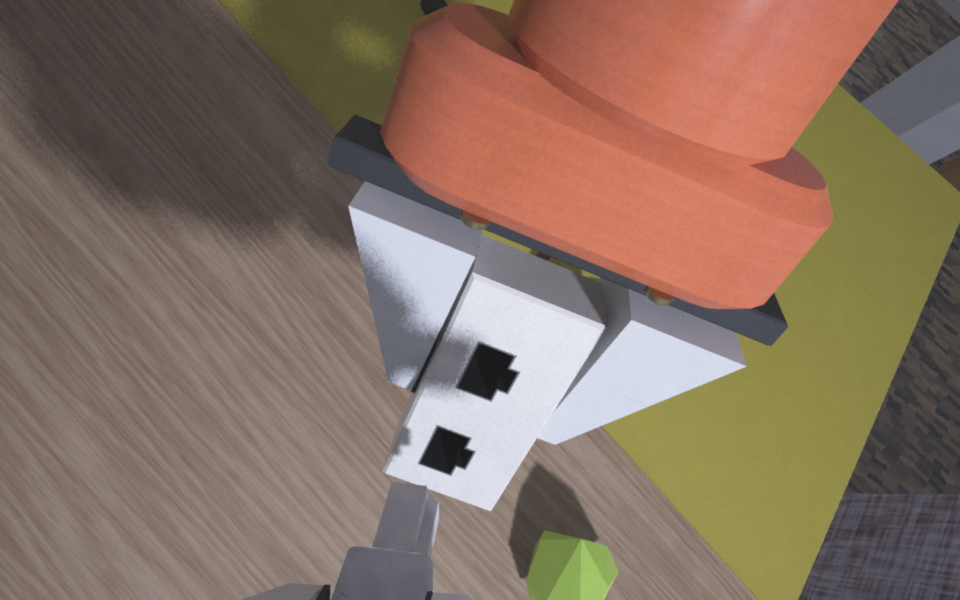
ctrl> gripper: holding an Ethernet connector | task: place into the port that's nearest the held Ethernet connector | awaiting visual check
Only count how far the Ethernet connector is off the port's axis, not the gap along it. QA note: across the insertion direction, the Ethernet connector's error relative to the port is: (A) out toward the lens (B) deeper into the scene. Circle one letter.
A
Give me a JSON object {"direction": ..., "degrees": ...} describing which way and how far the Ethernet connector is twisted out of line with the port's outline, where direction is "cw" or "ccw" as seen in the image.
{"direction": "ccw", "degrees": 19.7}
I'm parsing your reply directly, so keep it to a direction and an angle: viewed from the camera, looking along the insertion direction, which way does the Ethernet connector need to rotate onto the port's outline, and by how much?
clockwise 19.7°
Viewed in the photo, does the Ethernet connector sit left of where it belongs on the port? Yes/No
Yes
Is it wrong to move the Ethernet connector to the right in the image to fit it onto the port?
No
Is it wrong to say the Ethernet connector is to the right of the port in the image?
Yes
